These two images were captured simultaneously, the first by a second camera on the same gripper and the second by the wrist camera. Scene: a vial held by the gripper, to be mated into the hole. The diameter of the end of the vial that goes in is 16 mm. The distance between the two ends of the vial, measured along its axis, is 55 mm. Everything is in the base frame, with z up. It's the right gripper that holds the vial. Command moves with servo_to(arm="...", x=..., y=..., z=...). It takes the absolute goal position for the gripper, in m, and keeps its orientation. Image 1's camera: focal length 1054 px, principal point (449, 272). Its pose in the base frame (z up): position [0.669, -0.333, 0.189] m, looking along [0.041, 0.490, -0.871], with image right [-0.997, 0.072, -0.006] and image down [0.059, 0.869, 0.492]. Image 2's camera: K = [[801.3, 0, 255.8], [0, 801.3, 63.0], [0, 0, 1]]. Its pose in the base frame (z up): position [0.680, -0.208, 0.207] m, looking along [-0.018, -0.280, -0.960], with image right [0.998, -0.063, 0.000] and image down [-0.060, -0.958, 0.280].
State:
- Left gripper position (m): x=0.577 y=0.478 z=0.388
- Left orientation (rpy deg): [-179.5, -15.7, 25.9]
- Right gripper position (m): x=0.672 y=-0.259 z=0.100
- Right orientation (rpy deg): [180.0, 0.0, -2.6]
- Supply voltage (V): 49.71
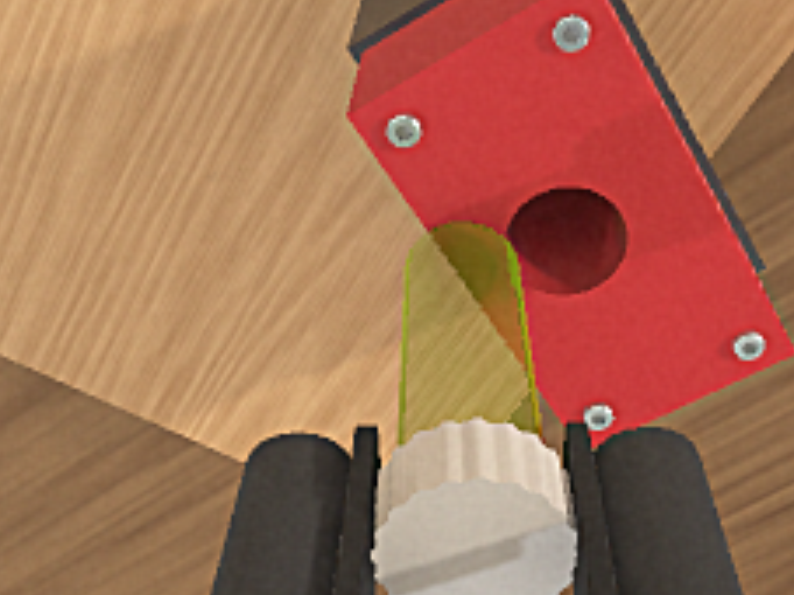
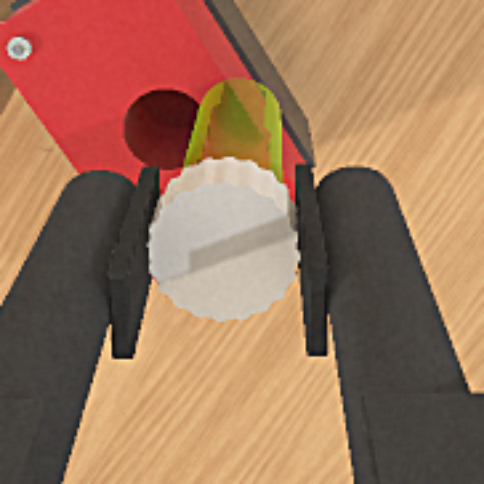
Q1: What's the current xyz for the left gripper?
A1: x=0.577 y=0.478 z=0.388

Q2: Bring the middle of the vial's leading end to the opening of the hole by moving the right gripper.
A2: servo_to(arm="right", x=0.657, y=-0.261, z=0.099)

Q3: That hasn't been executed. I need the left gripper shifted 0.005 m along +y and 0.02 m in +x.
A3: servo_to(arm="left", x=0.597, y=0.483, z=0.388)

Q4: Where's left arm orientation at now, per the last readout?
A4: [-179.5, -15.7, 25.9]
